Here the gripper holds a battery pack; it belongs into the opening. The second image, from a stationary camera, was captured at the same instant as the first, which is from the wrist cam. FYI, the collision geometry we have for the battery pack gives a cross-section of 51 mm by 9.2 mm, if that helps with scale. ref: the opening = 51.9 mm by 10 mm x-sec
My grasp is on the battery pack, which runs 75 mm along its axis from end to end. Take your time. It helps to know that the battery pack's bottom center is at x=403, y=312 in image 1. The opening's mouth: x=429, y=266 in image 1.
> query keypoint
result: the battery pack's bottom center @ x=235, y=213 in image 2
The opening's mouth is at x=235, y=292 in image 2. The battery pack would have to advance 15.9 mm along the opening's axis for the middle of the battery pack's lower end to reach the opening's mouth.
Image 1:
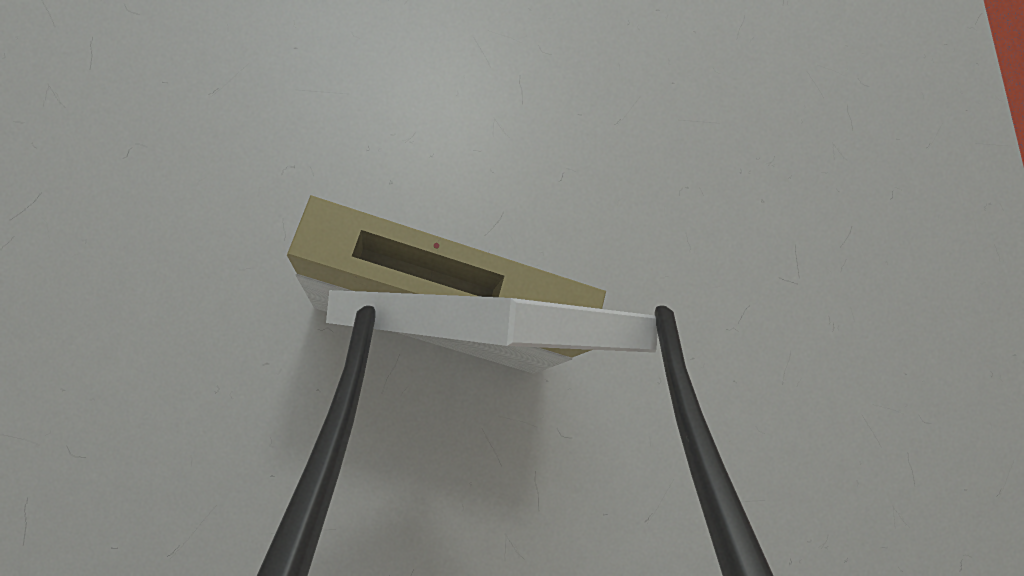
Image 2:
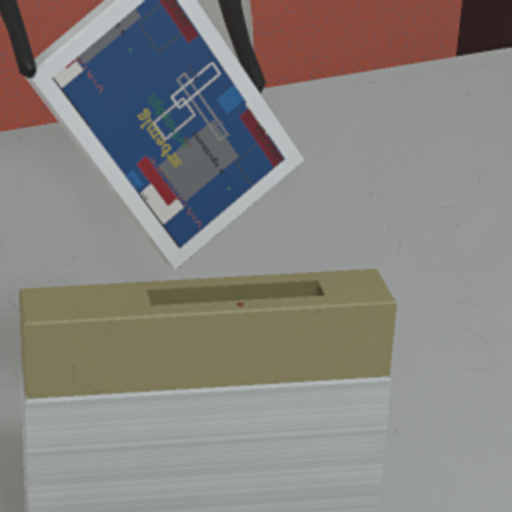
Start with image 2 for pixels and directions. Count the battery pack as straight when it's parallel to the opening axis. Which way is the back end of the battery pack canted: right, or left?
It's canted left.
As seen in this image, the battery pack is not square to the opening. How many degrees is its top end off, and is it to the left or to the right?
33.9 degrees, to the left
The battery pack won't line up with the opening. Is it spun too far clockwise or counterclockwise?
It's spun 15.6° too far counterclockwise.
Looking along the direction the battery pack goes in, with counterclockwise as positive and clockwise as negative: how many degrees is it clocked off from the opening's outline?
15.6°
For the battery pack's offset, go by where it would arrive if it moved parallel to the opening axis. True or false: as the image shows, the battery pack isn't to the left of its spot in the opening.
False
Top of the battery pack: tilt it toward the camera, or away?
Away
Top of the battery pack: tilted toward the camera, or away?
Toward
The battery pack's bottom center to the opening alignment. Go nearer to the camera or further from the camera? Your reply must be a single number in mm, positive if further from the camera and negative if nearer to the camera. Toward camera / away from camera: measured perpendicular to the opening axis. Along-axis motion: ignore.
-21
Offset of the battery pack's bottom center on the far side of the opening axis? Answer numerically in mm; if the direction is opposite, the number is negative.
21
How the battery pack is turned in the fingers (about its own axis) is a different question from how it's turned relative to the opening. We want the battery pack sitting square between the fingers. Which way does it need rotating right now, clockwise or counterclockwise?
It needs rotating counterclockwise, by 6.7°.
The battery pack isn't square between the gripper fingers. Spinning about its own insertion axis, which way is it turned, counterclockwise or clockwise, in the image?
clockwise
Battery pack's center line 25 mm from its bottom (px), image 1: x=453, y=317
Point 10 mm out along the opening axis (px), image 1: x=432, y=258
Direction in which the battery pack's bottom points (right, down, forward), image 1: [-0.69, -0.01, 0.72]
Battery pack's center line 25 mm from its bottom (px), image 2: x=190, y=150
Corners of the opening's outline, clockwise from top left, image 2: x=146, y=289, x=317, y=280, x=325, y=295, x=150, y=305
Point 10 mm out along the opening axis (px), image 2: x=236, y=262
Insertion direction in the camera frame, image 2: [0.01, 0.86, 0.51]
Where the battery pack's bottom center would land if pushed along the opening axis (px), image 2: x=233, y=260
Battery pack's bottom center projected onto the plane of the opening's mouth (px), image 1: x=401, y=321
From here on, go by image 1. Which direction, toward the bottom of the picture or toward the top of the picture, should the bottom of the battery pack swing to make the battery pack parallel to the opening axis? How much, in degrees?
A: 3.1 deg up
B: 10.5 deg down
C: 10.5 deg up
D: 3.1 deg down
B
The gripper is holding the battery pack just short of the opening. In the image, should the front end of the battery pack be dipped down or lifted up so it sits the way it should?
down
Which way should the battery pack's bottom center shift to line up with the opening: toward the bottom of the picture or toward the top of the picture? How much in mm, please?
20 mm up
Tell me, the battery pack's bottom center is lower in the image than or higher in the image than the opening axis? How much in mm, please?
20 mm lower
